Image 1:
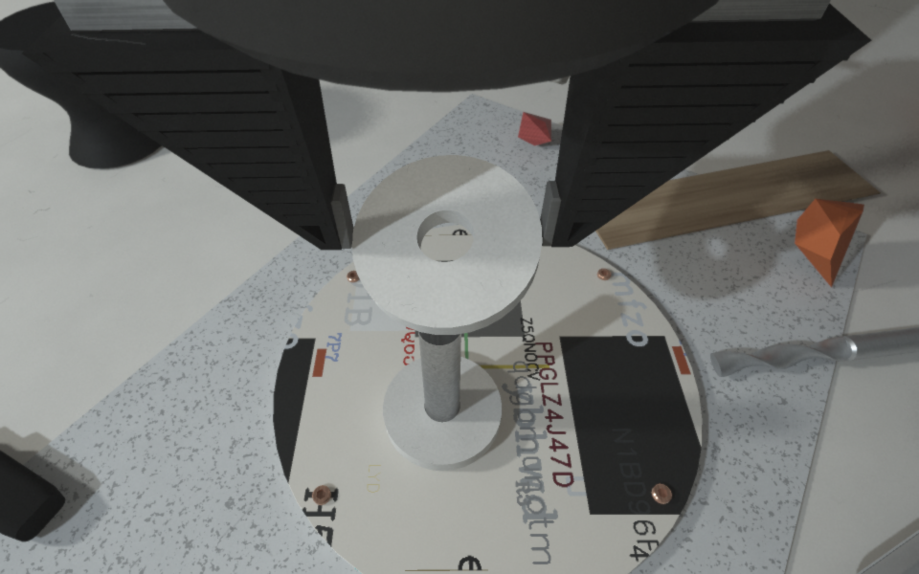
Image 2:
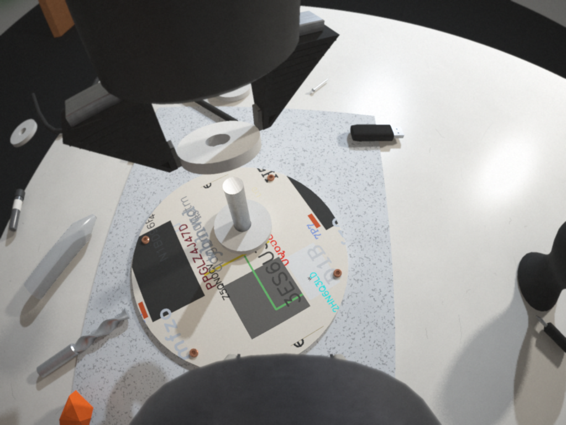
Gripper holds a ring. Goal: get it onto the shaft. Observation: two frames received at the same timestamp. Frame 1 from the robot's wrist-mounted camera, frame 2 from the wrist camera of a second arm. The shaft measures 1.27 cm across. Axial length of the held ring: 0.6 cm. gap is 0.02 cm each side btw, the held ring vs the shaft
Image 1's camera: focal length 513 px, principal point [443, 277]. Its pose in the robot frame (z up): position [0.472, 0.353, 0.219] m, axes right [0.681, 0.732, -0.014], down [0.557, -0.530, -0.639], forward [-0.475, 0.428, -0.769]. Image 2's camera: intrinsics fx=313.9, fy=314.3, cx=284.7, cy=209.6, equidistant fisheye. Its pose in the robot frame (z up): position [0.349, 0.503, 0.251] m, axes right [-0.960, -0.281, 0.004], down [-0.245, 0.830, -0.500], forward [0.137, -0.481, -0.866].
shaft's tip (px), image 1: [439, 326]
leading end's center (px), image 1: [447, 247]
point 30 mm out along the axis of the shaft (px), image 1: [437, 257]
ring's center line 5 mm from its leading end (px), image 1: [445, 238]
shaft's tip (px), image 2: [233, 185]
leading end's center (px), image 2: [220, 150]
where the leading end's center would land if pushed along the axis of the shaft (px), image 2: [229, 187]
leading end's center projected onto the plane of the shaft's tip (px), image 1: [448, 326]

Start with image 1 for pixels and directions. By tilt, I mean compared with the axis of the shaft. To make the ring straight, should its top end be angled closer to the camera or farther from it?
It should be angled farther from the camera.

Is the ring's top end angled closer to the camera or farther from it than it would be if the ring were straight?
It's angled closer to the camera.

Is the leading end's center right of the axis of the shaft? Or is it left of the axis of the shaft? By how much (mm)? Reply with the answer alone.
right, 3 mm

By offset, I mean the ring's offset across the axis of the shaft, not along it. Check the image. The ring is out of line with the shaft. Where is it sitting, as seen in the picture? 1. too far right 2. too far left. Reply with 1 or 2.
1

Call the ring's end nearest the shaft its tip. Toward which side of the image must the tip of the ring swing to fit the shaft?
Left

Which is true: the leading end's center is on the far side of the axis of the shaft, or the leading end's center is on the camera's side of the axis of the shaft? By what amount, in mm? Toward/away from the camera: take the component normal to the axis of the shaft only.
0 mm
